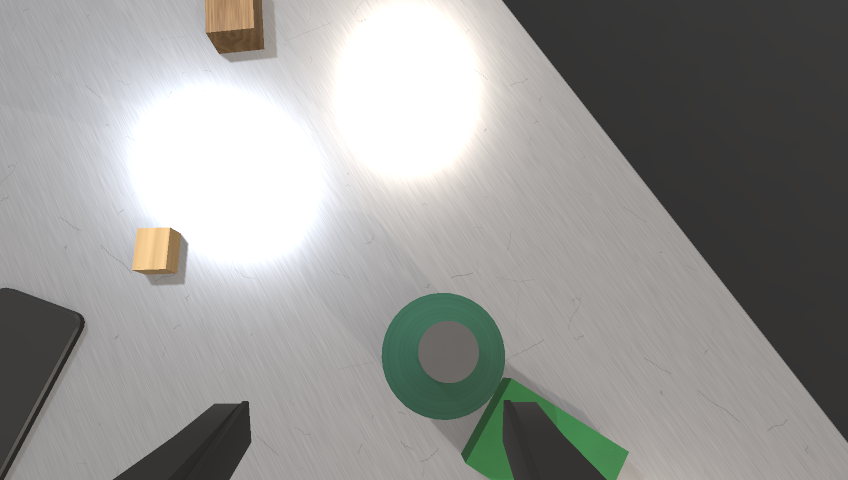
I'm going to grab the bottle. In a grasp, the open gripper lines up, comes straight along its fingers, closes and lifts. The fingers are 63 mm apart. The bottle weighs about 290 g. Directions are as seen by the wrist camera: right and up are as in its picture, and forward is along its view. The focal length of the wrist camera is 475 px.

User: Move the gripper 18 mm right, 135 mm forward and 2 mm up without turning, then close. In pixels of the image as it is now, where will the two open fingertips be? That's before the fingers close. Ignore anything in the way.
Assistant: [376, 321] and [494, 320]

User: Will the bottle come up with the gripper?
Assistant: Yes

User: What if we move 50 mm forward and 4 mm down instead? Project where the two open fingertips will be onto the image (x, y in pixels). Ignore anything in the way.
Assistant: [302, 379] and [479, 378]

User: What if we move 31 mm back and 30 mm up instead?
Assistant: [188, 325] and [530, 324]

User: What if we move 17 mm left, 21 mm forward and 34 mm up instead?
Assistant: [219, 279] and [434, 279]

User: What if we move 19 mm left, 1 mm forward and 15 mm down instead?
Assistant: [175, 479] and [426, 477]

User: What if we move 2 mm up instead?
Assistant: [250, 413] and [502, 411]

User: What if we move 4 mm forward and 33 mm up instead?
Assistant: [256, 286] and [500, 286]

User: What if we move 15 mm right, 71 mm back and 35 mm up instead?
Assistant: [136, 338] and [764, 336]
